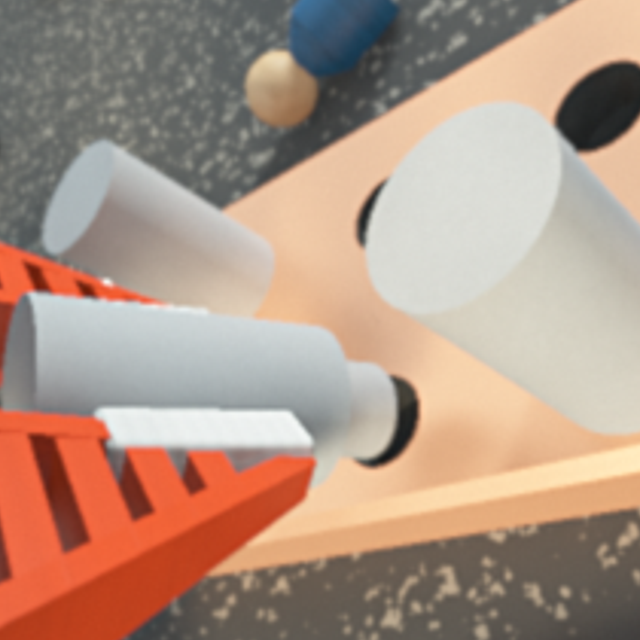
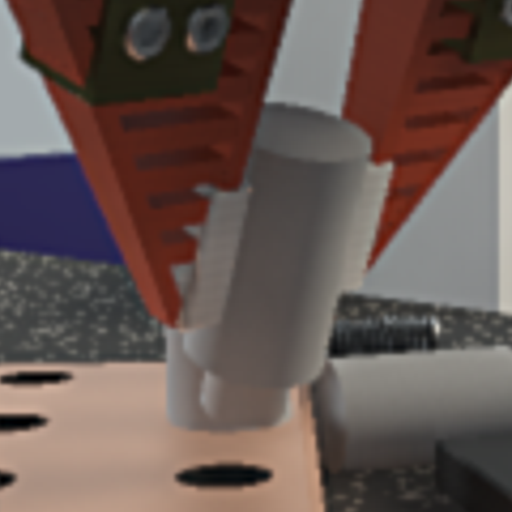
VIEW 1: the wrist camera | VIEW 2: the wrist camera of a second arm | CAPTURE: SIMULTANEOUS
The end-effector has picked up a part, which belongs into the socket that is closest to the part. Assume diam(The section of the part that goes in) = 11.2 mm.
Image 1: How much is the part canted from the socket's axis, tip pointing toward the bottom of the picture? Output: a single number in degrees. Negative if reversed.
-19
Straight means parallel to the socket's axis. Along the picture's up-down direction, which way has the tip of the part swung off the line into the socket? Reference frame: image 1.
Upward
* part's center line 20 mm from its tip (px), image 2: (269, 272)
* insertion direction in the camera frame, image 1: [0.67, 0.33, 0.67]
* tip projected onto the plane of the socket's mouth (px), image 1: (411, 430)
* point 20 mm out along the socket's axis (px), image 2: (220, 322)
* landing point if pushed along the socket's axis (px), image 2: (243, 466)
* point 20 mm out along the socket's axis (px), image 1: (268, 366)
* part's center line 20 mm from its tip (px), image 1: (211, 401)
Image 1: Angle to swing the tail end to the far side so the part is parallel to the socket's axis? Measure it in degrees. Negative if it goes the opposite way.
-9
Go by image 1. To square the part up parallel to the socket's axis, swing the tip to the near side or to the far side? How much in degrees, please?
9° to the far side
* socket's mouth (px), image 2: (224, 475)
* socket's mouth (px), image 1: (381, 421)
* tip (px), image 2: (242, 407)
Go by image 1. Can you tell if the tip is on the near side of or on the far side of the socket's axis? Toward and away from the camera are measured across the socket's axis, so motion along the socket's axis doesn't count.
near side
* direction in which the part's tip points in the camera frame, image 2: [-0.18, 0.89, 0.41]
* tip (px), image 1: (370, 411)
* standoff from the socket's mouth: 7.8 mm
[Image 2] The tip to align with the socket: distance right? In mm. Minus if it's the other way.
-2.5
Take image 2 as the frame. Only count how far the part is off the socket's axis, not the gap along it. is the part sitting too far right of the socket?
yes
